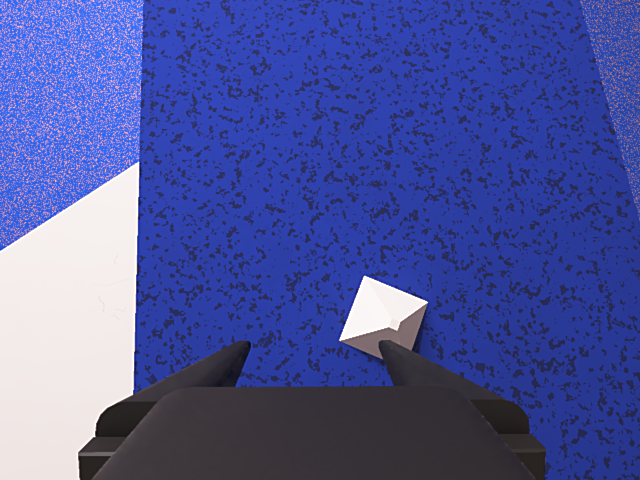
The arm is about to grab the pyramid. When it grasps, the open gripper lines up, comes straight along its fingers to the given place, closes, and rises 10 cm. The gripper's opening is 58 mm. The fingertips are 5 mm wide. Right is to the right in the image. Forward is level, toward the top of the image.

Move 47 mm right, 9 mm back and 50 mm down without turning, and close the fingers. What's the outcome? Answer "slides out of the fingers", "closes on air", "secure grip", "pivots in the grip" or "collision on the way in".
slides out of the fingers

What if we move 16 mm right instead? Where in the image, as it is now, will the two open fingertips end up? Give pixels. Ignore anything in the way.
[287, 344] and [414, 344]

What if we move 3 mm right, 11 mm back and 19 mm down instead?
[263, 361] and [378, 361]

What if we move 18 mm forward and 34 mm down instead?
[263, 304] and [365, 304]
